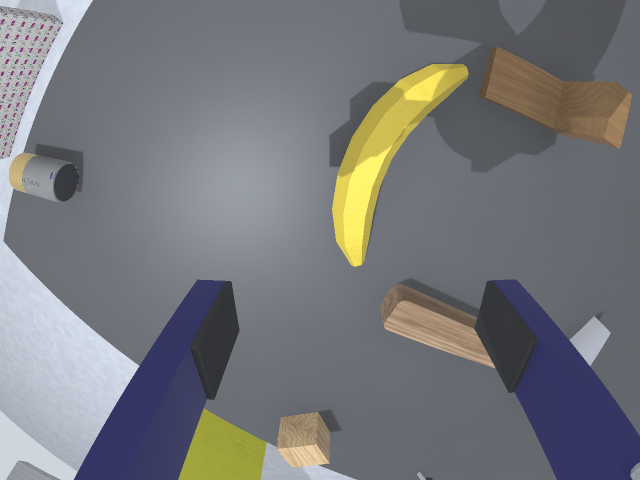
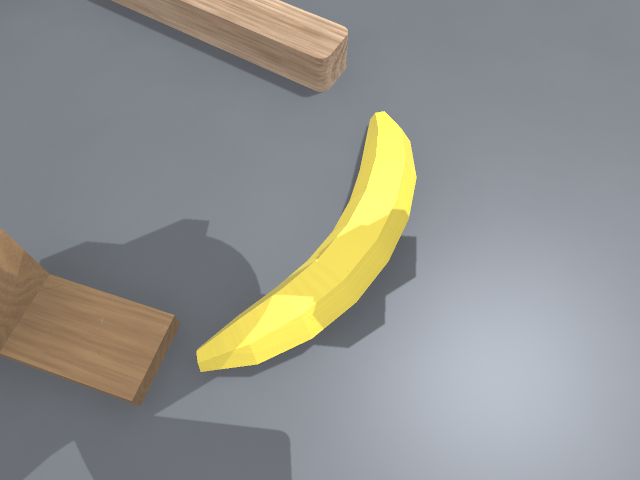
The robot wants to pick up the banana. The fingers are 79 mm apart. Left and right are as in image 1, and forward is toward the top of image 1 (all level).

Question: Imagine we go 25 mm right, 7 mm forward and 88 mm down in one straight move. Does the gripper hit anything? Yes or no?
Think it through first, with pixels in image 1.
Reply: Path of the gripper's tip: (362, 309) to (394, 205)
Height above the table: 127 mm to 39 mm
Nothing is in the way.
Answer: No
